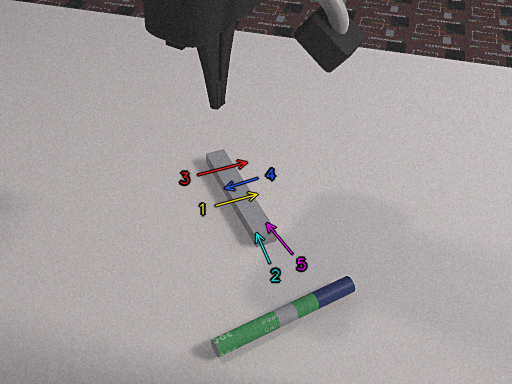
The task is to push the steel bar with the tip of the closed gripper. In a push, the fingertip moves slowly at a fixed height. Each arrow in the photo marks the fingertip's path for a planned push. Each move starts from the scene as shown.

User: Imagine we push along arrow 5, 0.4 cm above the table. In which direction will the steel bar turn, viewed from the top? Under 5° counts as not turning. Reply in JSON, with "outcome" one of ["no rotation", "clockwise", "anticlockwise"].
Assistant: {"outcome": "no rotation"}

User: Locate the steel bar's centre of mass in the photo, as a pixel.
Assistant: [238, 194]

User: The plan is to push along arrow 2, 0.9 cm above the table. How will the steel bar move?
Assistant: It slides along with almost no turn.
